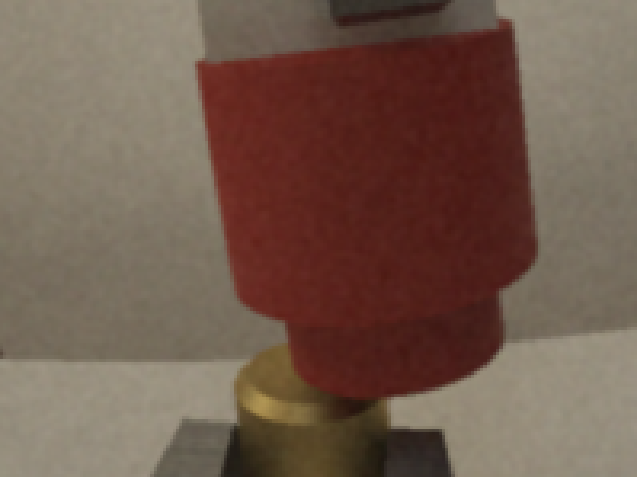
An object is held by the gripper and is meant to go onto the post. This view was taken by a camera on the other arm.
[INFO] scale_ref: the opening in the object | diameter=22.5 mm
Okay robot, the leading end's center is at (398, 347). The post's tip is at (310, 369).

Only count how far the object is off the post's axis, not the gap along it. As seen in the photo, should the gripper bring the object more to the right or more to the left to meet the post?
It should bring it more to the left.
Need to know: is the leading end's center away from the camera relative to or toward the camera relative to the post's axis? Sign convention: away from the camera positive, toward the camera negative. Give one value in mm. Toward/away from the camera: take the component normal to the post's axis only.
-4
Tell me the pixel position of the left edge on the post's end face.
(246, 370)
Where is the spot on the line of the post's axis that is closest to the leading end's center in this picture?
(308, 335)
